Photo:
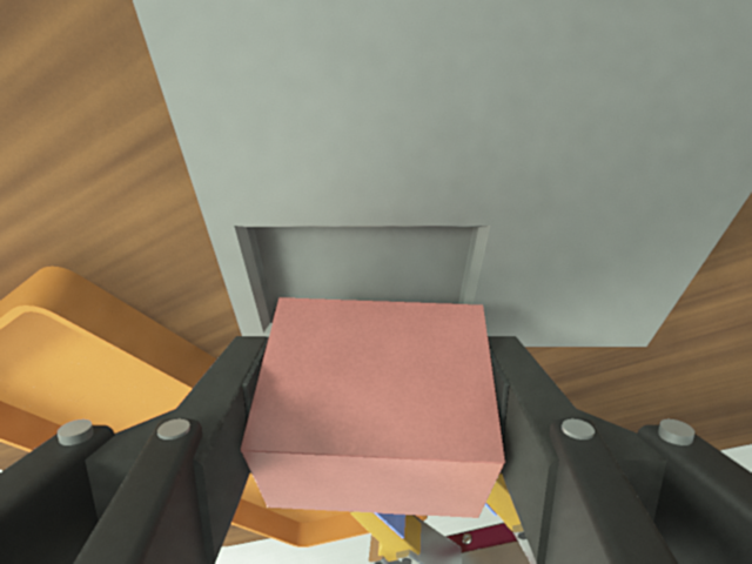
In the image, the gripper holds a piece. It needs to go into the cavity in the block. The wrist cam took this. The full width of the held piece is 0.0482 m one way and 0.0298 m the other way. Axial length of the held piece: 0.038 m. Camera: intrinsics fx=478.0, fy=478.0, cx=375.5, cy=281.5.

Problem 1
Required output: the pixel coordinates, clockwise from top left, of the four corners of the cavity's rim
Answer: [244, 232], [480, 232], [460, 328], [269, 328]
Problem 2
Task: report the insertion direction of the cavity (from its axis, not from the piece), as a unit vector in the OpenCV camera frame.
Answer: [0.00, -0.72, 0.70]
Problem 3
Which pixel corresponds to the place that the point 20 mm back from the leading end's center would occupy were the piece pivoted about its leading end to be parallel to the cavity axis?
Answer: [380, 408]
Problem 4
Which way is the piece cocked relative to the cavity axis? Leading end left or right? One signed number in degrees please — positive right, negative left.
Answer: 3
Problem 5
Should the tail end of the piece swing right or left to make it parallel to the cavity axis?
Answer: Right
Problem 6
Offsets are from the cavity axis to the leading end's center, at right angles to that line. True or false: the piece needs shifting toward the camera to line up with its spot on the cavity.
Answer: True
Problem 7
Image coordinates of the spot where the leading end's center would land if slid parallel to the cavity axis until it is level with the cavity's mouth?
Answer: [379, 316]
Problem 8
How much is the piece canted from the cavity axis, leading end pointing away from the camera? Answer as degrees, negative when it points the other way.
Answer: 0
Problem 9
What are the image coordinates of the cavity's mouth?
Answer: [363, 285]
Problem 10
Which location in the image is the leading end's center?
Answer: [380, 338]
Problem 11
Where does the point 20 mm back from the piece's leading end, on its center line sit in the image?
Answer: [376, 408]
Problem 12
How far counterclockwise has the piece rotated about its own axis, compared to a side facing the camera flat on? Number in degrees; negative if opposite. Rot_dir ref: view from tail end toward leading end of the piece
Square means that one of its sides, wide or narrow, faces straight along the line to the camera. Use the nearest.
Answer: 2
